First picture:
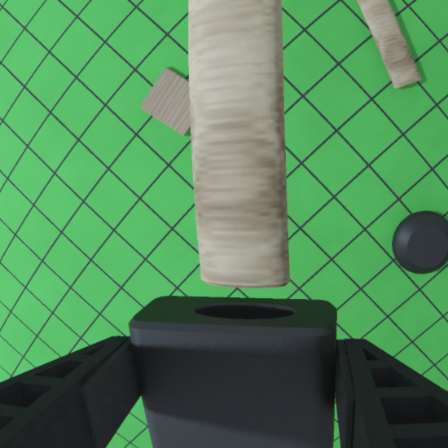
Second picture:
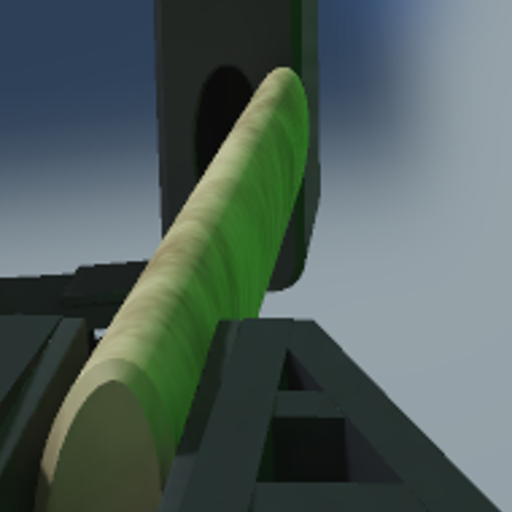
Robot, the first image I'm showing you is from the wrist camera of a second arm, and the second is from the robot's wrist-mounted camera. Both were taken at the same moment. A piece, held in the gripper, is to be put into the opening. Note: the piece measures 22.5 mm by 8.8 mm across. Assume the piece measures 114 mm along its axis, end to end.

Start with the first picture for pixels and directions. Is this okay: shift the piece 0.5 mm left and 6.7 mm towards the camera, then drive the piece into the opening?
Not yet. Roll the piece 9 degrees counterclockwise, as seen from its rear end. Then make that move, and guide it straight in.
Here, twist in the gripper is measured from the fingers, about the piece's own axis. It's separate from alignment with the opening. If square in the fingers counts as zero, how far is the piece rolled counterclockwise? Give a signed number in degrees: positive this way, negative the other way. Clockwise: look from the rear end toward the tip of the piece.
-9
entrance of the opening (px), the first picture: [243, 310]
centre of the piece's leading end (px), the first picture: [244, 283]
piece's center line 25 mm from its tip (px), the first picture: [238, 177]
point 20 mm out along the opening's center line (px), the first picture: [239, 222]
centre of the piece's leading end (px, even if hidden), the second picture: [274, 148]
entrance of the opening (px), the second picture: [229, 149]
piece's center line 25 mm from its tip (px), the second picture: [255, 191]
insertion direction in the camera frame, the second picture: [0.02, -0.23, 0.97]
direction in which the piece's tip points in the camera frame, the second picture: [0.02, -0.21, 0.98]
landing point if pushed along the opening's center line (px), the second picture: [277, 141]
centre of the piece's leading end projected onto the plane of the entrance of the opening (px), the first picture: [245, 300]
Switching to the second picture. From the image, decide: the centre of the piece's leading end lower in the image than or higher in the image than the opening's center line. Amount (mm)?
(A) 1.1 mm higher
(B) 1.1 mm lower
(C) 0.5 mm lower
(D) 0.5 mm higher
A
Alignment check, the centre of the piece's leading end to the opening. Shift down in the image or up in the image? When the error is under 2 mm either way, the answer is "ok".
ok
